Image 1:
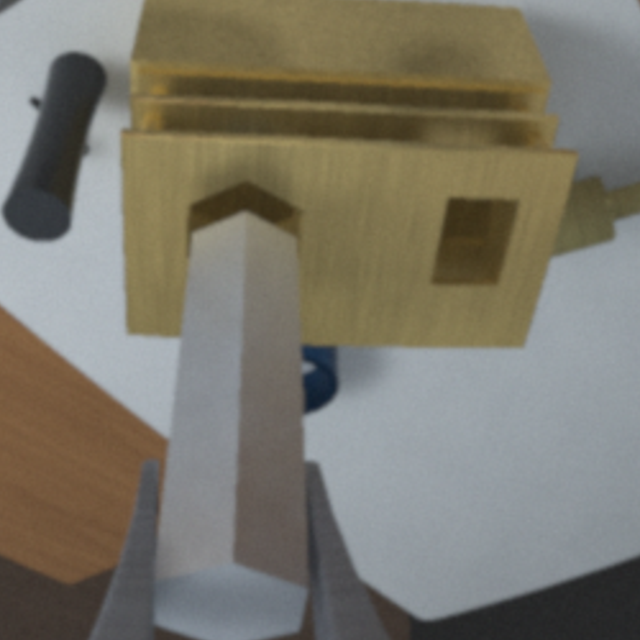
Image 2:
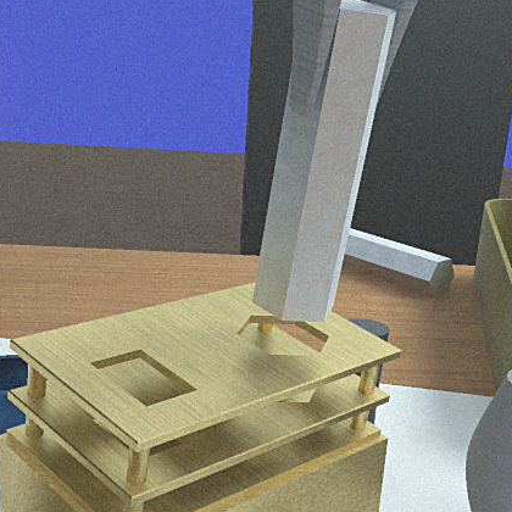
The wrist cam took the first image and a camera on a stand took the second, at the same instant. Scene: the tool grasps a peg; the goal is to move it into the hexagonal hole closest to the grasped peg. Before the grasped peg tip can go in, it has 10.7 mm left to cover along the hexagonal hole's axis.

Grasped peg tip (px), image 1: (243, 259)
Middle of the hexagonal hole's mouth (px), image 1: (243, 234)
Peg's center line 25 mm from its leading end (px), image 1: (240, 340)
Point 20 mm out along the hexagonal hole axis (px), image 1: (241, 293)
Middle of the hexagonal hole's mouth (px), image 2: (283, 334)
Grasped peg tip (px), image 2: (293, 304)
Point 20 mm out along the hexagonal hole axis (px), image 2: (295, 273)
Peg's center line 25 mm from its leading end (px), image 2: (308, 223)
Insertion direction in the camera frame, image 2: [-0.16, 0.88, 0.46]
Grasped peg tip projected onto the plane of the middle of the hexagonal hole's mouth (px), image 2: (287, 336)
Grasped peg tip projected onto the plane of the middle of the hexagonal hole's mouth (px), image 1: (244, 229)

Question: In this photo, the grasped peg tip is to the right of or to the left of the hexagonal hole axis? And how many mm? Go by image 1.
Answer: Right, 0.1 mm

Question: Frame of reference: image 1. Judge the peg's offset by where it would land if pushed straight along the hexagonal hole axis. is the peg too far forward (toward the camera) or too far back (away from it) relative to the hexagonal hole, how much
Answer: too far forward, 1.4 mm

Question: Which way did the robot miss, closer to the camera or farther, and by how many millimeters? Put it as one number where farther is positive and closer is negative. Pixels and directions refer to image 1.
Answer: -1.4 mm

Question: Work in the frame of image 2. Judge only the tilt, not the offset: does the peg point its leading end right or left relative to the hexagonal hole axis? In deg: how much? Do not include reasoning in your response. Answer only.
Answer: Left, 0.3°
